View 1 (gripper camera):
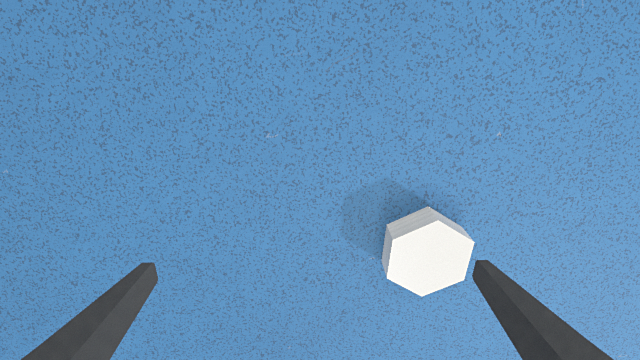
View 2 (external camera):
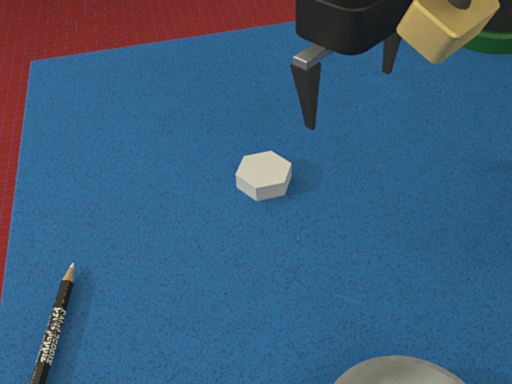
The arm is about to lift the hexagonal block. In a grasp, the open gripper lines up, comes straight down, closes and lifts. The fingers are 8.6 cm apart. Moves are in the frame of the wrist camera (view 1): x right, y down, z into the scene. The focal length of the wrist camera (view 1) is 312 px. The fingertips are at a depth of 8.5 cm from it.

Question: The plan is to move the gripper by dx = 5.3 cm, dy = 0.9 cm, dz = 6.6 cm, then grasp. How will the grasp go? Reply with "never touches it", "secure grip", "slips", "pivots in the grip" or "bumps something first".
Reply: secure grip

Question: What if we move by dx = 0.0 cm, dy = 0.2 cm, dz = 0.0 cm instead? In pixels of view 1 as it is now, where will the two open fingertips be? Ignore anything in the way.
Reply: (156, 277) and (473, 275)

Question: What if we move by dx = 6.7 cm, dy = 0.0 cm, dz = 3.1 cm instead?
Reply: (382, 245) and (611, 244)

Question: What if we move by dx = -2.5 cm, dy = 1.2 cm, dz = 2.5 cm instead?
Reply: (123, 282) and (368, 280)

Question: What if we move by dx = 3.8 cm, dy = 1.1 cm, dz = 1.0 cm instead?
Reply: (299, 297) and (582, 295)

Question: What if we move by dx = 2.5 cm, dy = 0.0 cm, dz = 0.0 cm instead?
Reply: (249, 270) and (565, 268)
